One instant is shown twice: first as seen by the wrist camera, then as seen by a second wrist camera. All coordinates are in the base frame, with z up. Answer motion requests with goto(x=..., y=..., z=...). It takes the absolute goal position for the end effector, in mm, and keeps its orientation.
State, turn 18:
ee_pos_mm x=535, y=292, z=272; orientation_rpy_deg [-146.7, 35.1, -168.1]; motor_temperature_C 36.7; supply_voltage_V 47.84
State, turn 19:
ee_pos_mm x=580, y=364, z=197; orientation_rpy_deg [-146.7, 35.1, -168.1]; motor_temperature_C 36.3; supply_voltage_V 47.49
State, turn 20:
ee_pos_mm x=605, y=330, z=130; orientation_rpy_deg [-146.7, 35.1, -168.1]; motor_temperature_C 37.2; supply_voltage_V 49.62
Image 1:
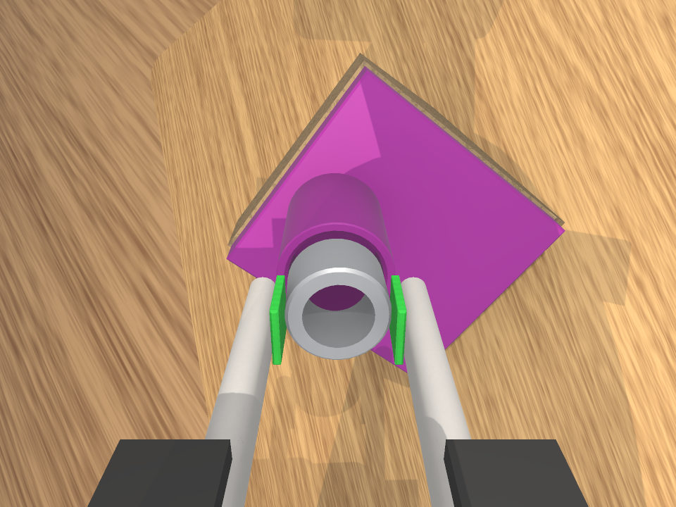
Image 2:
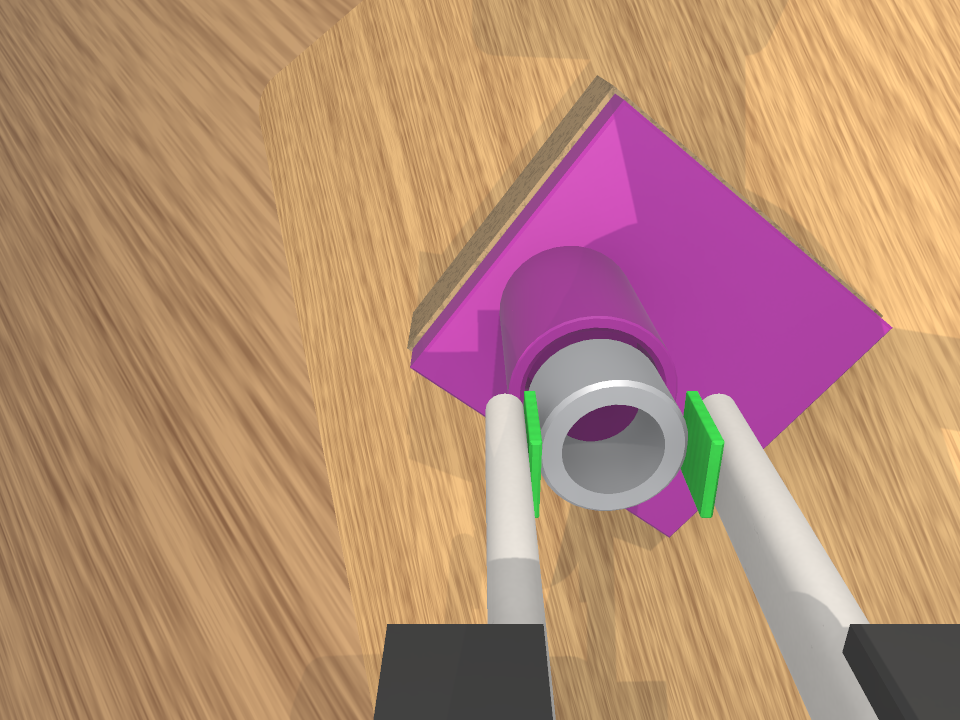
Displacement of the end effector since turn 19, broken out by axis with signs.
x=25, y=-34, z=-67
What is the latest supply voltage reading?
49.62 V
